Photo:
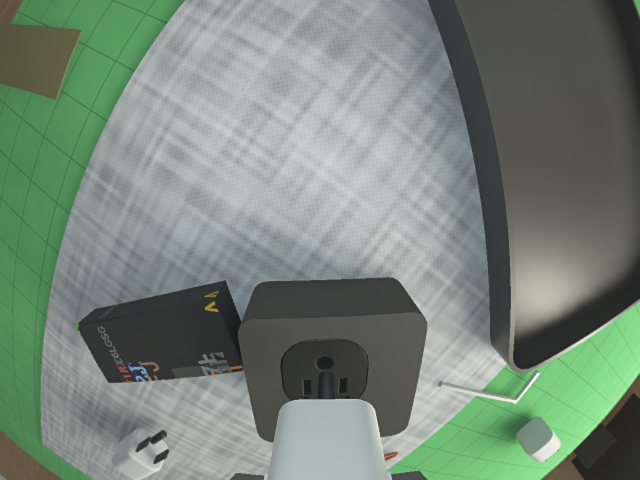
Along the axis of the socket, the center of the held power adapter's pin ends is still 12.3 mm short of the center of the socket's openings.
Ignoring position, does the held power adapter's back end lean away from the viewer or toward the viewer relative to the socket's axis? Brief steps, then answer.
If it were straight, the held power adapter would be seen about 44° from end-on
It's seen about 41° from end-on
Its back end leans 44 - 41 = 3° toward the viewer, so its tip points away from the viewer
=> Toward

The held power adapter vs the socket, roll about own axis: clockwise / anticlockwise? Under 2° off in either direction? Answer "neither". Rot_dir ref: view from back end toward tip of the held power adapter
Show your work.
Across its tip, its midline runs from (303, 390) to (350, 390)
Matched to the socket, that would run from (303, 390) to (350, 390)
So it's rolled about 0°
=> neither

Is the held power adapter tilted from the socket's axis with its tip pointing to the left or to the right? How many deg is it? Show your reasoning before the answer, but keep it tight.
Tip at (326, 390)
30 mm back along its center line: (327, 469)
If it were straight, that would be at (334, 472)
The difference has a component of 6.6 px to the left
At about 4.34 px/mm, that's 6.6 / 4.34 = 1.5 mm
Its back end leans asin(1.5 / 30) = 3° that way, so its tip points to the right
=> 3° right

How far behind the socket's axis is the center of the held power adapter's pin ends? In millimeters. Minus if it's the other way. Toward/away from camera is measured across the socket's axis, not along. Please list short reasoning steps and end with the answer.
Tip at (326, 390), socket at (324, 376)
Gap along the axis ≈ 12.3 mm
Pushed straight in, it lands at (324, 366)
Its miss has a component of 10.5 px toward the viewer
Scale that way ≈ 2.18 px/mm
Offset = 10.5 / 2.18 = 4.8 mm
=> -4.8
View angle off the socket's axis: 41°
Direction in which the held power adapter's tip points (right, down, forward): [0.00, -0.23, 0.97]
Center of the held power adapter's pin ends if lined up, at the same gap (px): (327, 401)
